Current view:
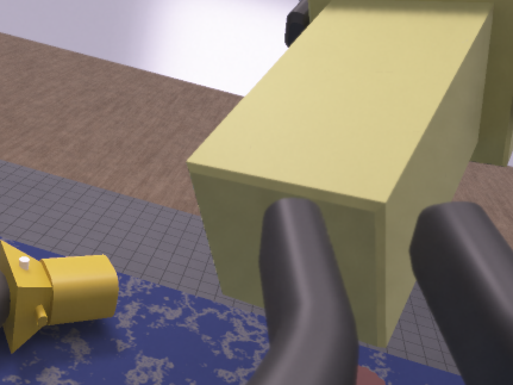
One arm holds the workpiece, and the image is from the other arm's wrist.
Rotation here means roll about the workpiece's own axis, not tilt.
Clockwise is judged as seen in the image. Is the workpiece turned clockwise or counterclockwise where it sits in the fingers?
Counterclockwise
